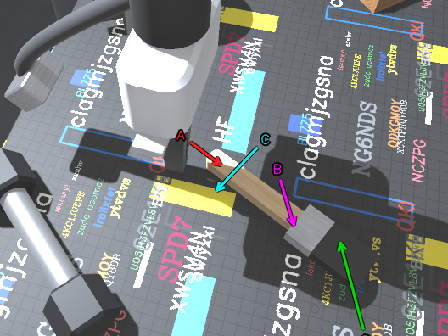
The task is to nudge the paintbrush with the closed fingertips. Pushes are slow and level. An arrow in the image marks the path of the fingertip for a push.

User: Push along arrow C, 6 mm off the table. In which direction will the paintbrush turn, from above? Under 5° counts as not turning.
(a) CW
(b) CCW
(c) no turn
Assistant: b
